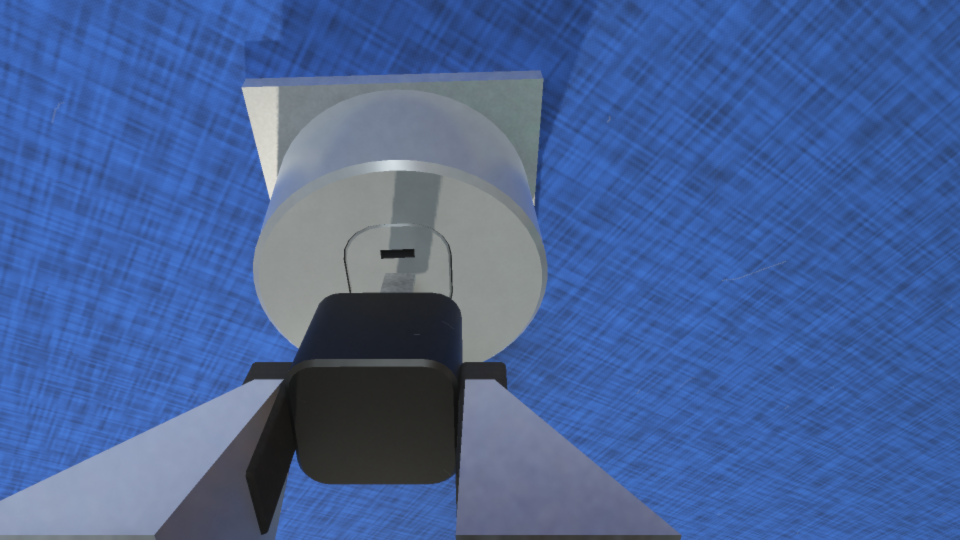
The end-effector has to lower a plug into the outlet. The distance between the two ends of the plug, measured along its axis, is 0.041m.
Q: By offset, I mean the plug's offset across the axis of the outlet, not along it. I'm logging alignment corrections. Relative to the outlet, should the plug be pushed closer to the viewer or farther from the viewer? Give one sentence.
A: It should be pushed closer to the viewer.
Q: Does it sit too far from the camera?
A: Yes.
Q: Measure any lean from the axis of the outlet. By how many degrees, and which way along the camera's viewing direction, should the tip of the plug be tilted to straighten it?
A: 13° toward the camera
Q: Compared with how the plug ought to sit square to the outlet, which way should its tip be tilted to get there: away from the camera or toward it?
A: Toward it
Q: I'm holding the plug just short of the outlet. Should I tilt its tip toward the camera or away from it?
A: Toward the camera.
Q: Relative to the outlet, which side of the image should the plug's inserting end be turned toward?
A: Left
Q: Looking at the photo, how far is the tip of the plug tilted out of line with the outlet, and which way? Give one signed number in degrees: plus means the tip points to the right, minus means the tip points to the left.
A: 6°
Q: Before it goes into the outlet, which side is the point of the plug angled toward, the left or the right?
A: It's angled toward the right.
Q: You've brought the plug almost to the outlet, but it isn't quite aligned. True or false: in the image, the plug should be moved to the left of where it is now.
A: True
